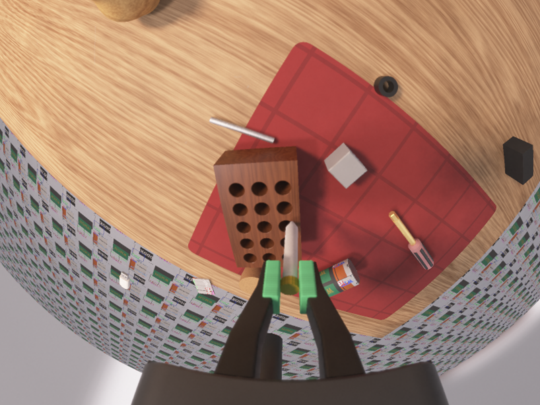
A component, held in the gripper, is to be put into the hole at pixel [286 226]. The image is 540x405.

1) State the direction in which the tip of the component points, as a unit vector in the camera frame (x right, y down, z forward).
[0.03, -0.41, 0.91]

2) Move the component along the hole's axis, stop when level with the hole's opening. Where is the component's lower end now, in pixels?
[292, 222]

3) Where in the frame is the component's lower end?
[292, 222]

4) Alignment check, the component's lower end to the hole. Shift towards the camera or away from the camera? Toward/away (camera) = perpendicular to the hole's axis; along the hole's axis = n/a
away

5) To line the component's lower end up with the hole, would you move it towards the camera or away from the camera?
away

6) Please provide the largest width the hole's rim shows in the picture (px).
15 px

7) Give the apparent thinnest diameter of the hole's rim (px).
12 px

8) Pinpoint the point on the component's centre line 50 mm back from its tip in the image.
[290, 267]

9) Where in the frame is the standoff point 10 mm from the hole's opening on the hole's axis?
[285, 233]
